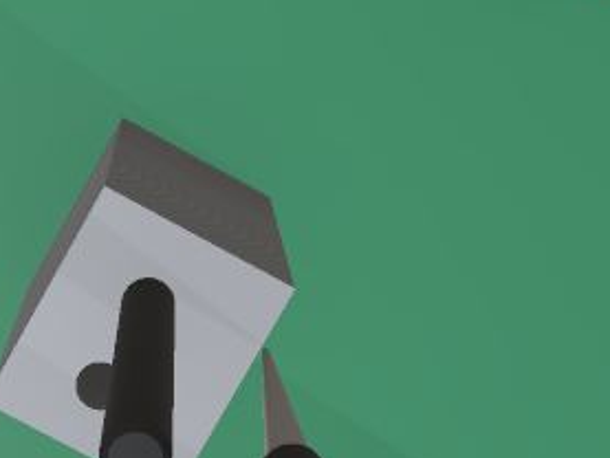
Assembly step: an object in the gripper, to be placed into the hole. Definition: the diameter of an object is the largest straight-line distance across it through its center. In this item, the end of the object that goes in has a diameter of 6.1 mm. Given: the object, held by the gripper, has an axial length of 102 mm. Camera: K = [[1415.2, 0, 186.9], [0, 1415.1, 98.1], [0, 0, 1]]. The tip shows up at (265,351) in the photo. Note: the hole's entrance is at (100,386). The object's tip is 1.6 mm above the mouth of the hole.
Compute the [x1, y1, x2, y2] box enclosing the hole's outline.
[75, 362, 125, 410]

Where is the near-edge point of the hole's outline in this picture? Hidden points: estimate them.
(100,361)

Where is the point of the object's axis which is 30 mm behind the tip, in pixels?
(281,429)

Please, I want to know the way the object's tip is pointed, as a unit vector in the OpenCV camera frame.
[-0.02, -0.15, 0.99]

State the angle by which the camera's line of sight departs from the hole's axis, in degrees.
20°

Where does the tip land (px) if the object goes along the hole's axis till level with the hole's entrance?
(265,348)

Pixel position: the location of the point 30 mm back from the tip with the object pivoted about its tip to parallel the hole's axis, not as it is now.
(279,428)

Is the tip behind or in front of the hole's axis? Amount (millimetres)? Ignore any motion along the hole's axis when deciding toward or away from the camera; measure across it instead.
In front, 5.9 mm

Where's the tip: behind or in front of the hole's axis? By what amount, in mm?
In front, 5.9 mm
